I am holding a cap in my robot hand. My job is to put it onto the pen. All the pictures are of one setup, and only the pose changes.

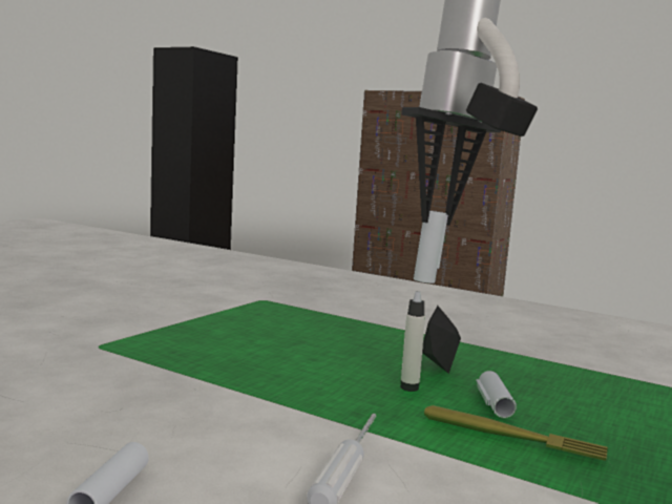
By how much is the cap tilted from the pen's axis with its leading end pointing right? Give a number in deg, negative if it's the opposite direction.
-4
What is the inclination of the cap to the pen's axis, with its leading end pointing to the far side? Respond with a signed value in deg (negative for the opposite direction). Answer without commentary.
-3
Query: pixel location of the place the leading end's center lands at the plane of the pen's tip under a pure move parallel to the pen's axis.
[423, 291]

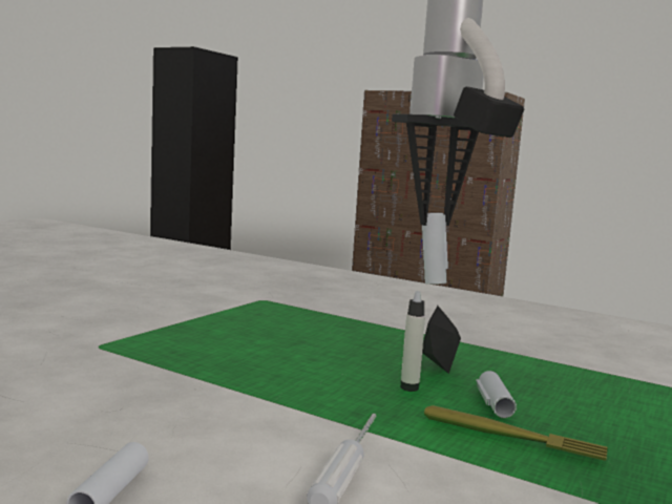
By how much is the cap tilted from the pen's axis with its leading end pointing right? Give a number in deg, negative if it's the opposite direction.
8
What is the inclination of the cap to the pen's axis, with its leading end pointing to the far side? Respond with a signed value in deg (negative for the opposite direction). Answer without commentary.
-8
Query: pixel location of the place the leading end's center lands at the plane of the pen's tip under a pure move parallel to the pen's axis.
[435, 292]
